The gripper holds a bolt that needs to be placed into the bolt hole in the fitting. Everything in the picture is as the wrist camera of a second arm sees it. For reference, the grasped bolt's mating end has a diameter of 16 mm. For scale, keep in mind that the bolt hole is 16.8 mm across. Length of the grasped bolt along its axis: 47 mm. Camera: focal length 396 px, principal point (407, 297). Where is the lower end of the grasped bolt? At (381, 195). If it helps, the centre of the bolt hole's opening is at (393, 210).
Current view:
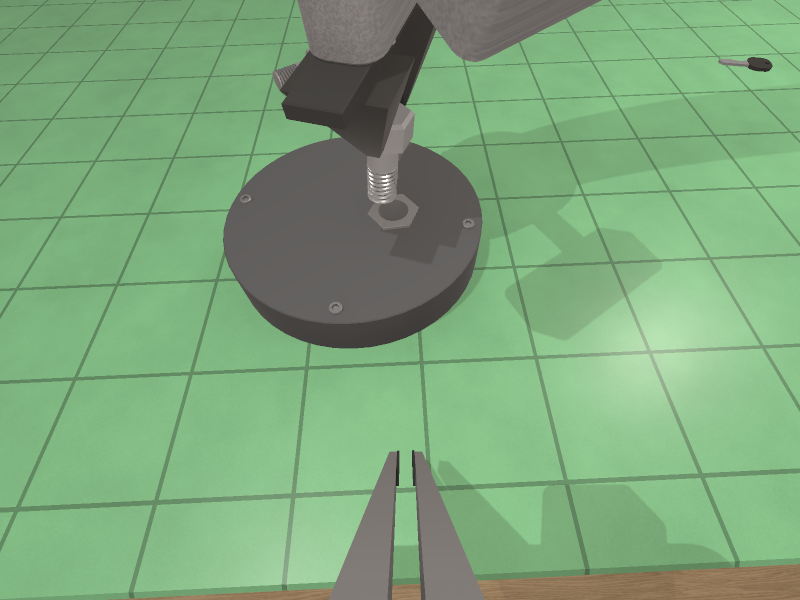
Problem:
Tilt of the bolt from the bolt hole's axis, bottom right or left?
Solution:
left
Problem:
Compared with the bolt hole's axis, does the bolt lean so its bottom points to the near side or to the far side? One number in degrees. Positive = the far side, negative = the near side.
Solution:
-2
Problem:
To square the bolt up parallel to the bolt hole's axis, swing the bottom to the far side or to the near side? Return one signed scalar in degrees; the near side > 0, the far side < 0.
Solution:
-2
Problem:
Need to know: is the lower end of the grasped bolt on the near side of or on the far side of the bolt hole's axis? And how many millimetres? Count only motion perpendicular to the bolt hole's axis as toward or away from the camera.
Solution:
far side, 1.6 mm
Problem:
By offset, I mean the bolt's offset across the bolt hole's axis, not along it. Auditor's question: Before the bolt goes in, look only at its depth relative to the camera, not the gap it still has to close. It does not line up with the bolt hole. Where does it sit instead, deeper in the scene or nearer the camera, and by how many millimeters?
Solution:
Deeper in the scene, 1.6 mm
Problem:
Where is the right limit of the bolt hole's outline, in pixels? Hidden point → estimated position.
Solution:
(408, 209)
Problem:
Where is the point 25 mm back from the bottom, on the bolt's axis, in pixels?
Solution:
(382, 154)
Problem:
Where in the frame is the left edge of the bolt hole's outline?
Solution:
(378, 211)
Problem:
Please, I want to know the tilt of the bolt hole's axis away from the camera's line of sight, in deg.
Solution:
46°
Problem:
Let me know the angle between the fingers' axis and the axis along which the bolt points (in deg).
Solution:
9°
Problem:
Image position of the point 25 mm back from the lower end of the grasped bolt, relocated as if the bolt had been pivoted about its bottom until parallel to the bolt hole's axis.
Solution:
(378, 155)
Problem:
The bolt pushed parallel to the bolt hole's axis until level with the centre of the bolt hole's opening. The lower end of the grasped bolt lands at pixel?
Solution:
(383, 208)
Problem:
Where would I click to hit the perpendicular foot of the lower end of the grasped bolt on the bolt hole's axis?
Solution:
(392, 196)
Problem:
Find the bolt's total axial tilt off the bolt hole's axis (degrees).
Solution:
5°
